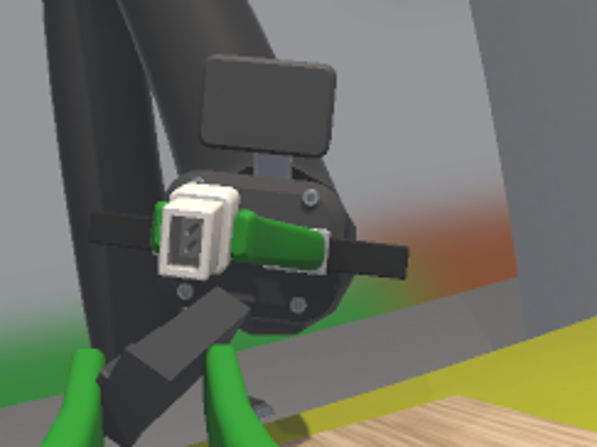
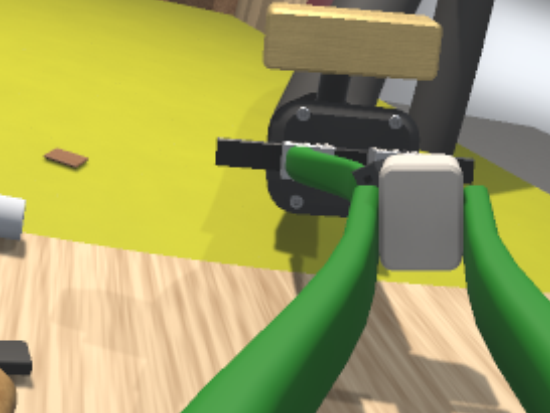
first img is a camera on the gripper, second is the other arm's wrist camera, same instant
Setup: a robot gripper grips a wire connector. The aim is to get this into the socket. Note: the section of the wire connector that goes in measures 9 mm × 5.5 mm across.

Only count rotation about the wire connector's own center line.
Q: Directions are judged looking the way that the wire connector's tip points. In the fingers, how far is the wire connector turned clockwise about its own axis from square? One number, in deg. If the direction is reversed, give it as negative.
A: +30.3
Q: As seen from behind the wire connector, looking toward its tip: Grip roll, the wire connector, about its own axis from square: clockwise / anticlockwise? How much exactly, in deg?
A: clockwise, 30.3°
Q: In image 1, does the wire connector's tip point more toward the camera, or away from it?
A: away
